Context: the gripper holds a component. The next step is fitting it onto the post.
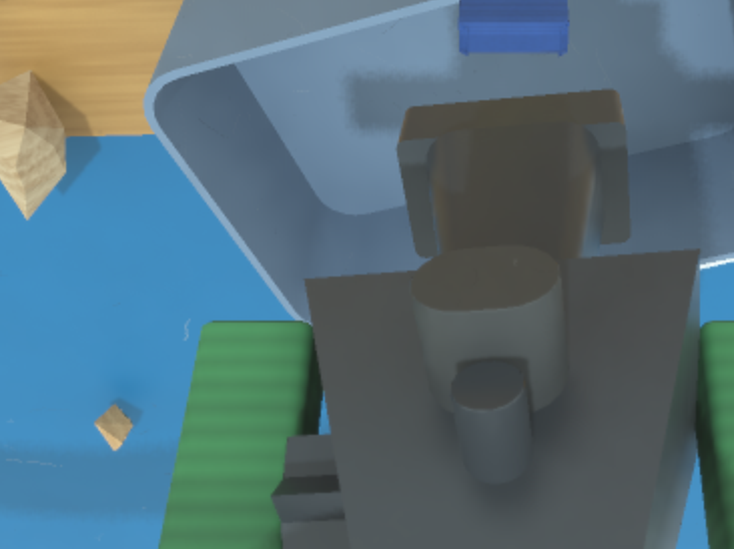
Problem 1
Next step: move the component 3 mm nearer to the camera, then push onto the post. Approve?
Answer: Not yet. Tilt the component's rear end 14° further from the camera, pivoting on its leading end. Turn it 6° clockwise, as seen from its rear end. Then make that move, and guide it straight on.
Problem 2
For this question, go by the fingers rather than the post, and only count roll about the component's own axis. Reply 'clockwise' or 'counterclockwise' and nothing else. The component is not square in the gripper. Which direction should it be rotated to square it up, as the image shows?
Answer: clockwise
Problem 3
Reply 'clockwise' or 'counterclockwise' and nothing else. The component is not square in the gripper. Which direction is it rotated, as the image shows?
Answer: counterclockwise
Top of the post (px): (513, 42)
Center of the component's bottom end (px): (517, 155)
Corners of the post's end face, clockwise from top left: (459, 28), (568, 28), (566, 56), (460, 57)
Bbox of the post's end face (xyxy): [459, 28, 568, 57]
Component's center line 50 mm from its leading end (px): (511, 421)
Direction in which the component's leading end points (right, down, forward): [0.02, -0.54, 0.84]
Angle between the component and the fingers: 24°
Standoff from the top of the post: 22 mm
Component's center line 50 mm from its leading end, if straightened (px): (521, 501)
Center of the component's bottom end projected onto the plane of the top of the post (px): (516, 58)
